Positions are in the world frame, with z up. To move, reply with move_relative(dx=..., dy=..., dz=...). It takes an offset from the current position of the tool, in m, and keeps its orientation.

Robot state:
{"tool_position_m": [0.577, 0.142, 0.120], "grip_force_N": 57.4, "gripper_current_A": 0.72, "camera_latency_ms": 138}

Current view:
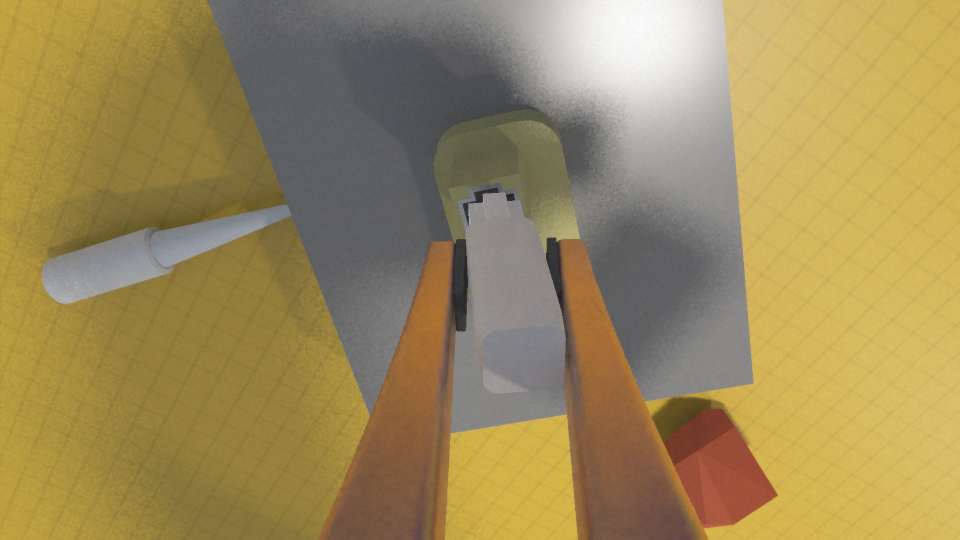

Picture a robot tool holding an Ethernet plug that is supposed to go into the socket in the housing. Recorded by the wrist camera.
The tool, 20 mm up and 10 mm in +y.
move_relative(dx=0.000, dy=0.010, dz=0.020)
